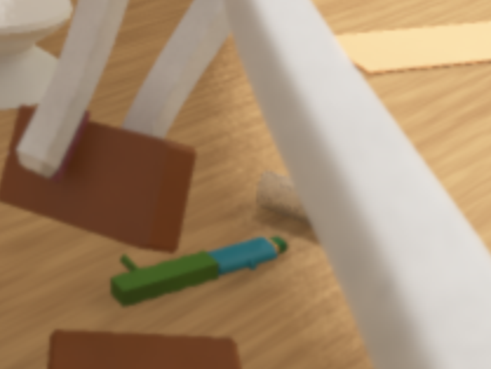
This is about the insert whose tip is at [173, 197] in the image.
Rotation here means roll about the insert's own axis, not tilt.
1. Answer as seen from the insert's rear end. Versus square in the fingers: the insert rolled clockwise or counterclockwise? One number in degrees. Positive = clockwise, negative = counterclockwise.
14
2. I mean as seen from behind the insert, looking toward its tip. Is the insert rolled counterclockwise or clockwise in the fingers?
Clockwise
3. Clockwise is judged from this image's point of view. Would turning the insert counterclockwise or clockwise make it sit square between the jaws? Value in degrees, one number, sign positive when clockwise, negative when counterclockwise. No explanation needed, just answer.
14
